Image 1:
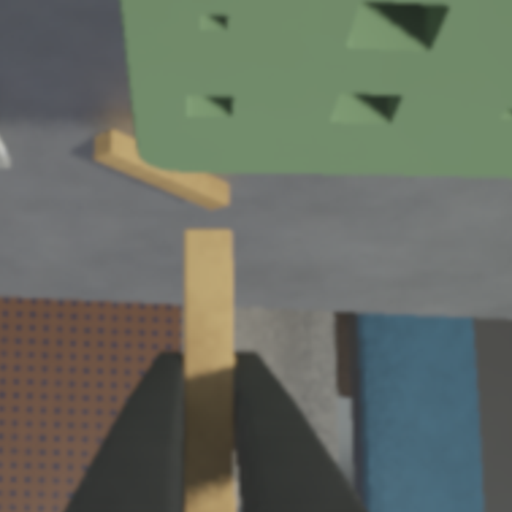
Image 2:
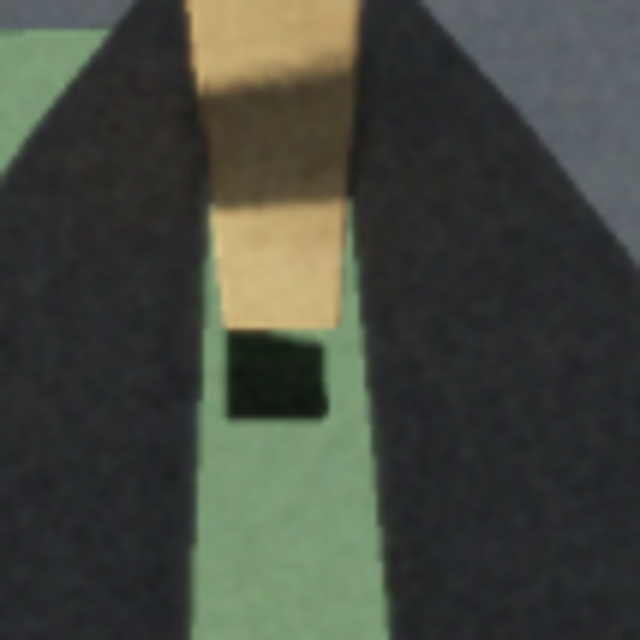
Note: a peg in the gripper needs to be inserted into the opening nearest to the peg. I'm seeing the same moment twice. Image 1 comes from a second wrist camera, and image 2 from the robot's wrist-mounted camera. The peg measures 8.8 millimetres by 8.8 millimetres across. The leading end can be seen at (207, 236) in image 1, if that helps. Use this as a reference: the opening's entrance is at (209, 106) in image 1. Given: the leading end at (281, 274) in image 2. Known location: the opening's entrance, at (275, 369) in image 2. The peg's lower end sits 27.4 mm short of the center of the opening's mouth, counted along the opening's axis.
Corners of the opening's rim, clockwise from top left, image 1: (186, 95), (234, 96), (232, 117), (186, 116)
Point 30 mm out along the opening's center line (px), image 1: (211, 249)
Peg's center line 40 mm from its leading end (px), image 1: (208, 449)
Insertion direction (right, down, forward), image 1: [0.00, -0.96, 0.27]
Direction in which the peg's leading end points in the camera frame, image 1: [0.00, -0.96, 0.27]
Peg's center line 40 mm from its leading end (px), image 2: (276, 58)
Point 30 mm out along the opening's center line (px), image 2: (271, 259)
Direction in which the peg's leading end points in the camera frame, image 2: [0.06, 0.48, 0.88]
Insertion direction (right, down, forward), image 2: [0.06, 0.48, 0.88]
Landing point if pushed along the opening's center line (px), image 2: (283, 373)
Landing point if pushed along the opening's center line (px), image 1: (206, 105)
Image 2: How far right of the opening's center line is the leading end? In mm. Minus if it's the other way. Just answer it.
0.7
